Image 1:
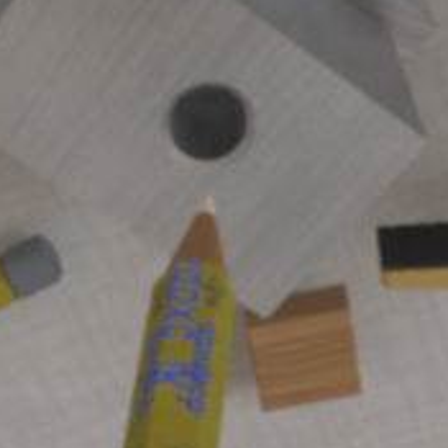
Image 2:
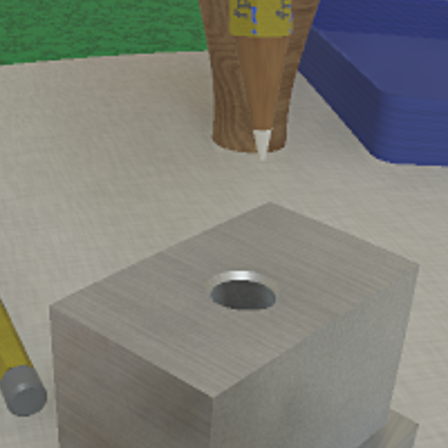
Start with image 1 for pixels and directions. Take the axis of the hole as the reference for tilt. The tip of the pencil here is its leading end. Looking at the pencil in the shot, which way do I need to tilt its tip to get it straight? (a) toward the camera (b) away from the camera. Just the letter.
b
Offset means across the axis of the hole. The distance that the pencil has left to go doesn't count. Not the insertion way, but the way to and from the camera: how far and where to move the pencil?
1 mm farther from the camera
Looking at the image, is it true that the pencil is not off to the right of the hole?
Yes
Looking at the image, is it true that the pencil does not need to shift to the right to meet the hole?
No
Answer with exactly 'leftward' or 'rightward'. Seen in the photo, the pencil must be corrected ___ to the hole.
rightward
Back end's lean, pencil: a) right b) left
b
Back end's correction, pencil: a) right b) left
a
